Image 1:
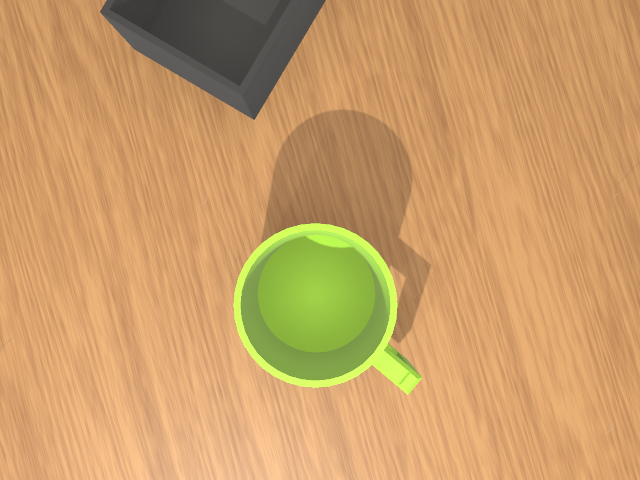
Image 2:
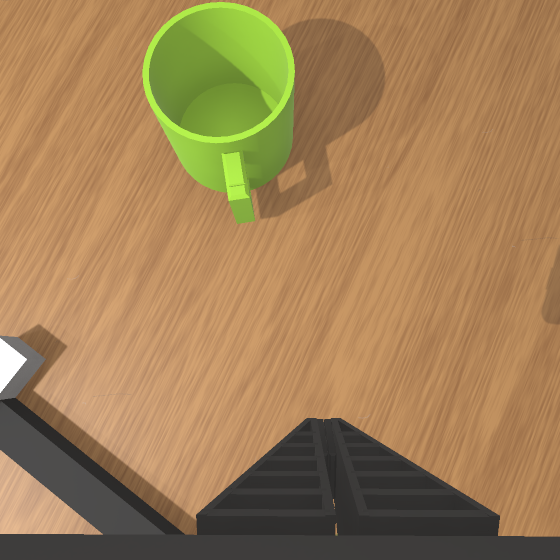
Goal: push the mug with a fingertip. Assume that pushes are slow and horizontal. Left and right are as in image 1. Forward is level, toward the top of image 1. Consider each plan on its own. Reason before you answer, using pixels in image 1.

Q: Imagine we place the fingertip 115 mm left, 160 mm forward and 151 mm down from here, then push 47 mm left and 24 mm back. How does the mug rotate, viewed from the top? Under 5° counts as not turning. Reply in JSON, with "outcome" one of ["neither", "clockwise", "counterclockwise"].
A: Center of mass: (323, 303)
Path: (379, 200) to (298, 242)
Looking along the push, its line passes 39 mm right of the center of mass.
Pushing on the right turns it counterclockwise.
Answer: {"outcome": "counterclockwise"}

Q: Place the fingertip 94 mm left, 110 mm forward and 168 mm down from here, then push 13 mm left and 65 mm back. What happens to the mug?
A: Center of mass: (323, 303)
Path: (411, 284) to (390, 391)
Looking along the push, its line passes 50 mm left of the center of mass.
Pushing on the left turns it clockwise.
Answer: It slides, and turns clockwise by about 25° (seen from above).
